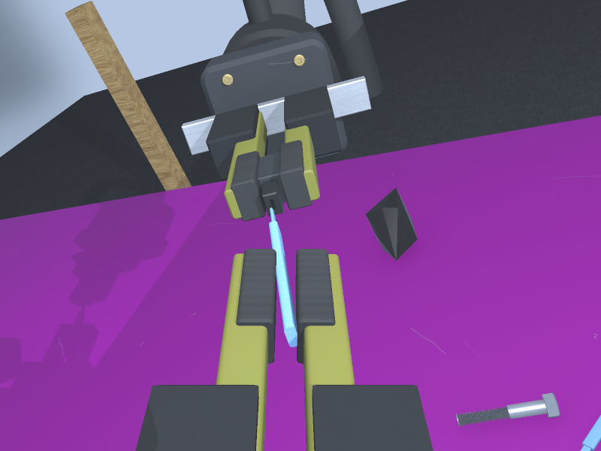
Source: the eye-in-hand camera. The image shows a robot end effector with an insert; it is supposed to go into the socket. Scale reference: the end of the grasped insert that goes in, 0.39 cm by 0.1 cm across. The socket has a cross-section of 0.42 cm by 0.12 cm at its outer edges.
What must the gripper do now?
Swing the insert's tail end 5.9° left and 2.7° closer to the camera, pivoting on its tip. Then slide it straight in.
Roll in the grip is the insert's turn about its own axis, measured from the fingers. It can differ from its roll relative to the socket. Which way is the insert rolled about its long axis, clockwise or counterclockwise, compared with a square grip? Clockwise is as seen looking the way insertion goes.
Counterclockwise
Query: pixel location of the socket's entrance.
(272, 204)
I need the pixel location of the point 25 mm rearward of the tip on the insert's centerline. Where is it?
(279, 258)
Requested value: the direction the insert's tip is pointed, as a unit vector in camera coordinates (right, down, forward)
[-0.12, -0.52, 0.85]
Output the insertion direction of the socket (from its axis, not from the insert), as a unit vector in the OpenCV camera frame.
[-0.02, -0.48, 0.88]
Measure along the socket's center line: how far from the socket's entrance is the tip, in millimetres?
5.7 mm
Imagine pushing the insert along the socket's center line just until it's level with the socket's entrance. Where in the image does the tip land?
(272, 204)
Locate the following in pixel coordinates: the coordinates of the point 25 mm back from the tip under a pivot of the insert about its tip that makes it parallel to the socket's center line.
(270, 254)
